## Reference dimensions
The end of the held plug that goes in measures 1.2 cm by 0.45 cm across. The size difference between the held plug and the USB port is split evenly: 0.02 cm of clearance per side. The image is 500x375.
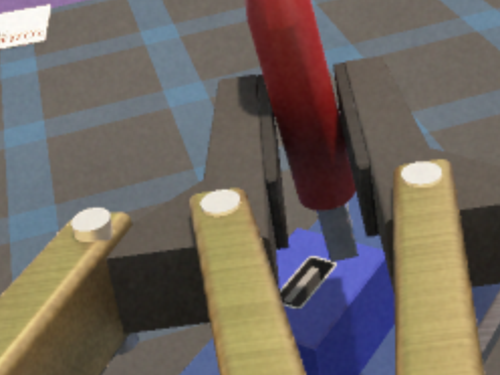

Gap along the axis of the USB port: 12.8 mm
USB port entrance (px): [305, 281]
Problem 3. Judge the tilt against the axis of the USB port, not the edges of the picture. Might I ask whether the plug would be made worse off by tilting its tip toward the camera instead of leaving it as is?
No
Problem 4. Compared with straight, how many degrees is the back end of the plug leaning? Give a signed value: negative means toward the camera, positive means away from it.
-8°
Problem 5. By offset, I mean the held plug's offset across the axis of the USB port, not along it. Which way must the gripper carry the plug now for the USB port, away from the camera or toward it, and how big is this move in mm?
Away from the camera, 5.8 mm.
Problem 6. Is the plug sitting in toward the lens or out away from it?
in
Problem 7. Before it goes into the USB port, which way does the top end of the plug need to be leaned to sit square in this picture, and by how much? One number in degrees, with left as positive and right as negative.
-5°
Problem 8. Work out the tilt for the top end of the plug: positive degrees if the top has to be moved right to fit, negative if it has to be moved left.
+5°
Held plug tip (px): [339, 233]
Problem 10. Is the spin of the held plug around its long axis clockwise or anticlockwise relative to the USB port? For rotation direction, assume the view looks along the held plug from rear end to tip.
Anticlockwise
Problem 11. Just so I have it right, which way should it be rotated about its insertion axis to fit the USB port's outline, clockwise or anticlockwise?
Clockwise
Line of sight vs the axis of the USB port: 52°
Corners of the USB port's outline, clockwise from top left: [310, 257], [335, 263], [299, 308], [273, 300]
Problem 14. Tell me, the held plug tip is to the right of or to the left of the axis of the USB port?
Right
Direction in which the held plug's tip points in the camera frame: [0.25, 0.84, 0.48]
